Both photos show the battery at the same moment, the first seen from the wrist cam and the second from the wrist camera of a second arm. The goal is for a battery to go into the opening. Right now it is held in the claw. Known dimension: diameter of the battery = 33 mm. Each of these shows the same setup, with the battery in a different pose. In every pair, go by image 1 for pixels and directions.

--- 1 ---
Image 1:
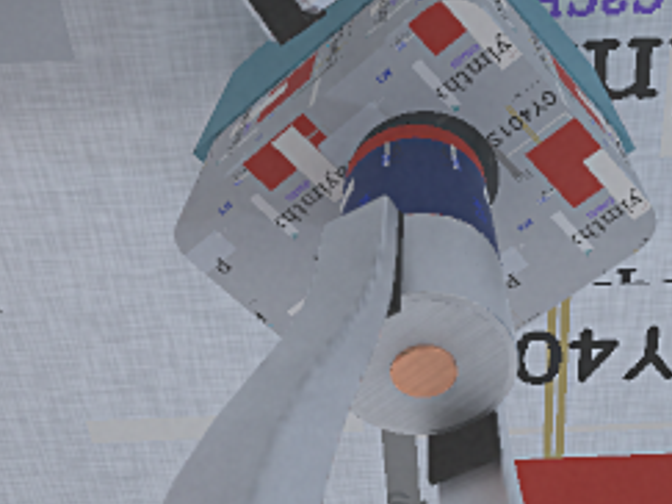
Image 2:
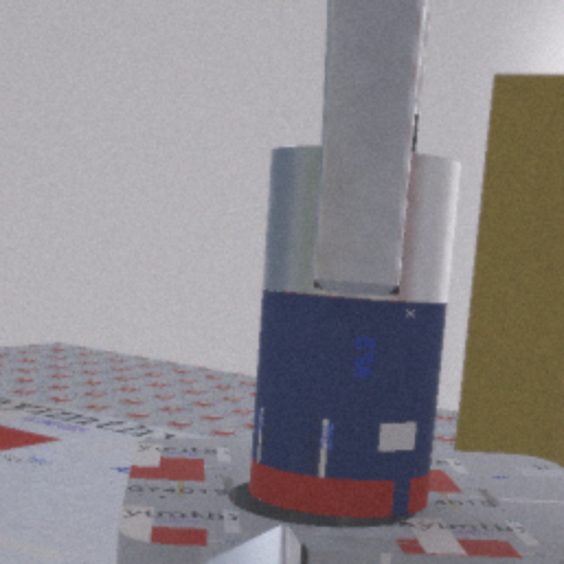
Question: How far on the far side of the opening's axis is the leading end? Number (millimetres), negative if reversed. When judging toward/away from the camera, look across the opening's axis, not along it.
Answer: 1.3
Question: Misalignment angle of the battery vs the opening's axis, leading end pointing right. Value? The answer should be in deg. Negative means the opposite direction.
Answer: -1
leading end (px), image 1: (414, 186)
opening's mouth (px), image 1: (424, 179)
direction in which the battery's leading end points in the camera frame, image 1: [-0.03, -0.50, 0.86]

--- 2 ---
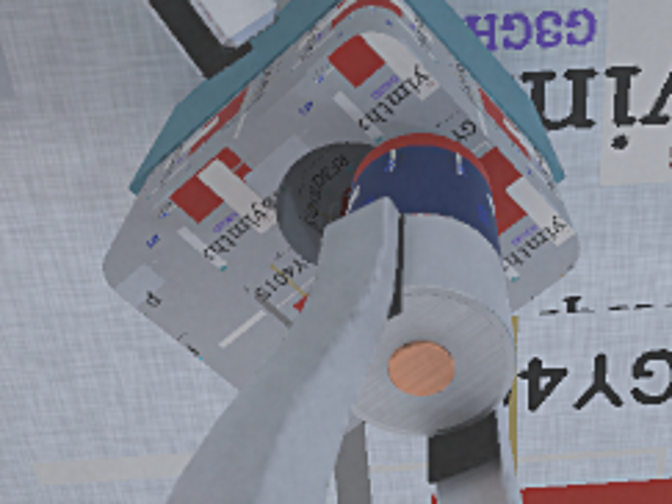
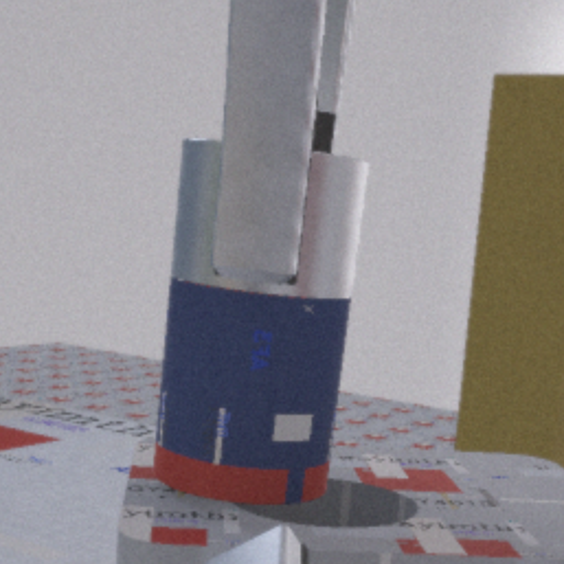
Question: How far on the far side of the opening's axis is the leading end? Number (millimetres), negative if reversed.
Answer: -3.9
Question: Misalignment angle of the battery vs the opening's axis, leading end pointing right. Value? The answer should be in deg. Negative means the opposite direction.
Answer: 2
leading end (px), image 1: (420, 196)
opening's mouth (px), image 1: (350, 210)
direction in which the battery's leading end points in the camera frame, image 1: [0.00, -0.46, 0.89]

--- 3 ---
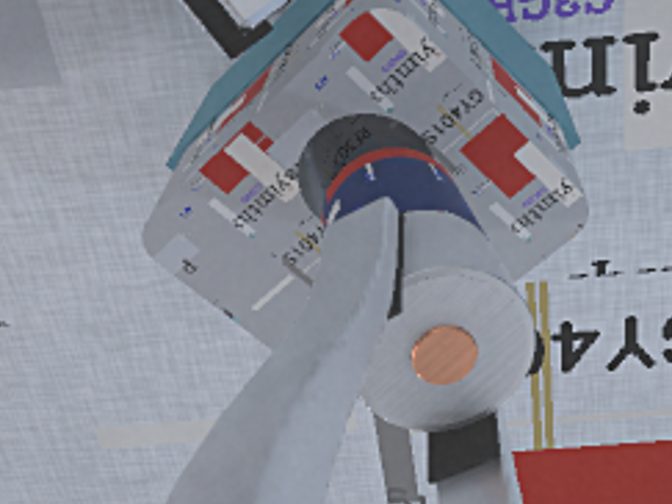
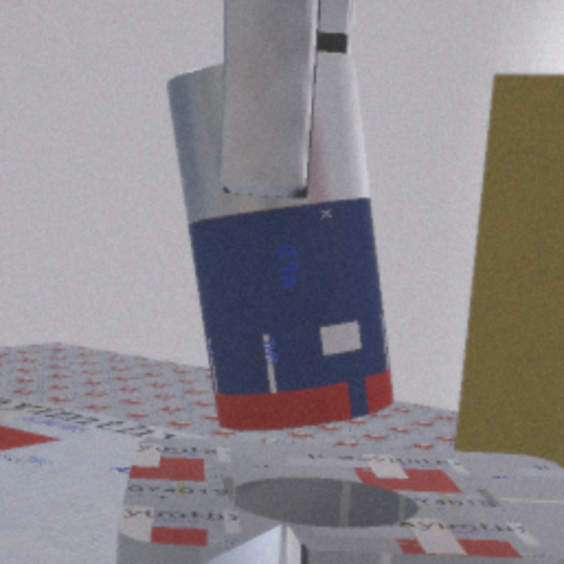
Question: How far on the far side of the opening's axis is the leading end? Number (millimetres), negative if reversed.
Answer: 0.8
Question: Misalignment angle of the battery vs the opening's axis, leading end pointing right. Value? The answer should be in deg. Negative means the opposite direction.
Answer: -10
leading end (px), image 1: (391, 212)
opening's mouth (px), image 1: (367, 178)
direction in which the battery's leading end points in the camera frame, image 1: [-0.18, -0.36, 0.92]

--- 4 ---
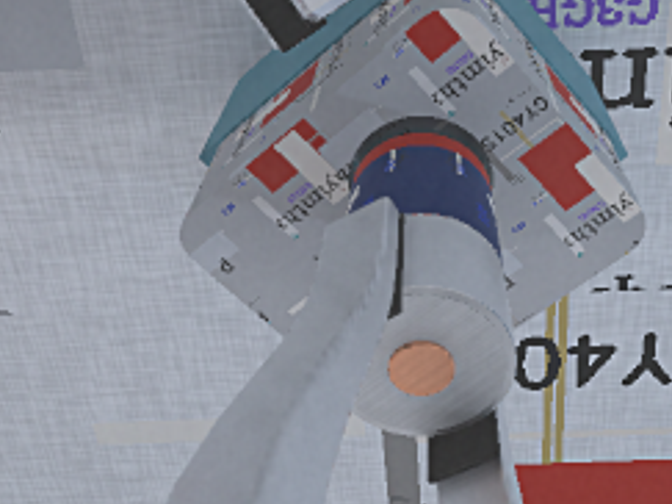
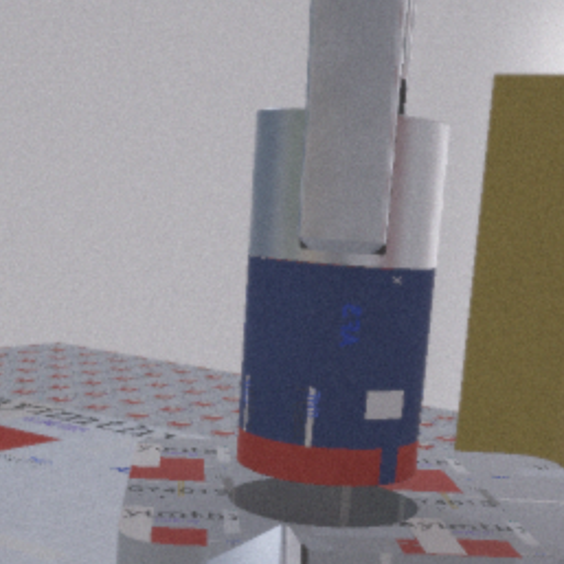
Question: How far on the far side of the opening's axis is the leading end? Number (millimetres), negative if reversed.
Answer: 0.0
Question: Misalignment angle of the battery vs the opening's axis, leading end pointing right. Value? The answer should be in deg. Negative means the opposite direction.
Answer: 0
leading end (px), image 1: (420, 196)
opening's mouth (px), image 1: (420, 182)
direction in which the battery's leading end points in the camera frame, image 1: [0.00, -0.46, 0.89]
